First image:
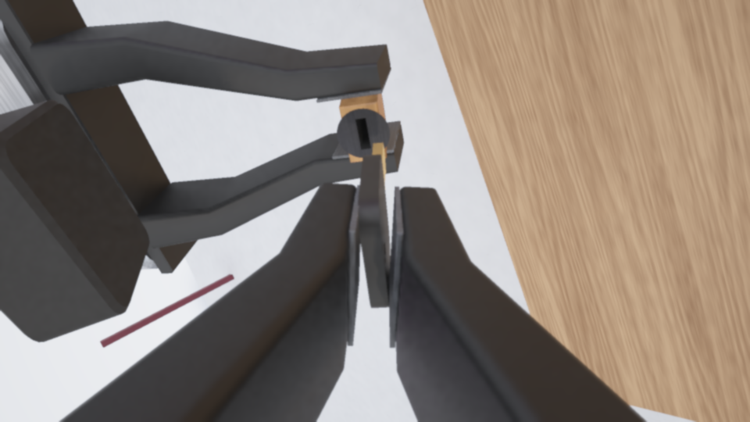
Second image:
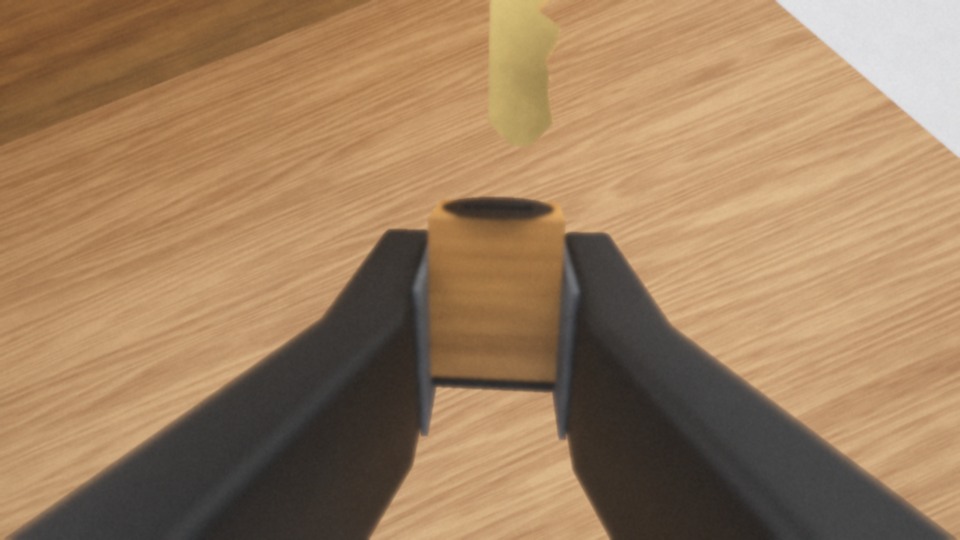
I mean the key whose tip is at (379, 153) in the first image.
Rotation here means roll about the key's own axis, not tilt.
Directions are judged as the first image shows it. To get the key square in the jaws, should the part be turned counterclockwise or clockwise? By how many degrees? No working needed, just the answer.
8° clockwise
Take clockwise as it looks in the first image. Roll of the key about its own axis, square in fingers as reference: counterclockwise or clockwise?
counterclockwise
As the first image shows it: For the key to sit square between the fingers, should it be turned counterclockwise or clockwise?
clockwise
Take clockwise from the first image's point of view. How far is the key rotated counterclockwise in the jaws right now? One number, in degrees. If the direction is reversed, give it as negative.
8
